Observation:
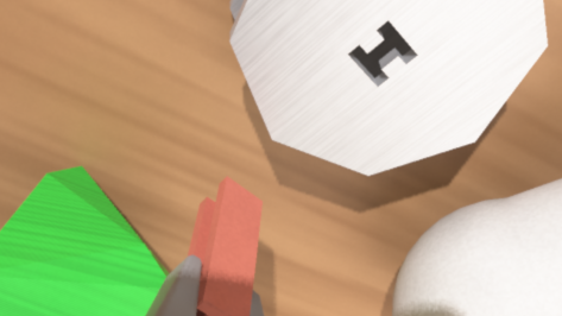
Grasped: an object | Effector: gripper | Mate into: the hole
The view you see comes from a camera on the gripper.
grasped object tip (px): x=231, y=201
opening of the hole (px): x=382, y=54
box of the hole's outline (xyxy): [350, 21, 415, 85]
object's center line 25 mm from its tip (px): x=213, y=302
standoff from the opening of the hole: 8 mm
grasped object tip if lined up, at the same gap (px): x=391, y=77
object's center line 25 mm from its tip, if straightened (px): x=230, y=305
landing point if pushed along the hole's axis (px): x=231, y=175
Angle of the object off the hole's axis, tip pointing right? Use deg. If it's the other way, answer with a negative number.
5
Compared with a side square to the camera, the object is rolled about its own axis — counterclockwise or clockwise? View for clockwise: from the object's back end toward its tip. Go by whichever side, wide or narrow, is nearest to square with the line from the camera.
clockwise
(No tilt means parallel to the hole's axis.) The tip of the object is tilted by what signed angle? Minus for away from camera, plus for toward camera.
-2°
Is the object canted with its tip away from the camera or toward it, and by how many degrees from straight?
Tip away from the camera, 2°
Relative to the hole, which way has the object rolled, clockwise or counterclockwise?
counterclockwise
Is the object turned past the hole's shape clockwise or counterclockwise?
counterclockwise
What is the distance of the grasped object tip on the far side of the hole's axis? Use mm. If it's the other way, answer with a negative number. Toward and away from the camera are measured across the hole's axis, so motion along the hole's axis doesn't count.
18
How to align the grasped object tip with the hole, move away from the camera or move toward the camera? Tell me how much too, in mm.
toward, 18 mm
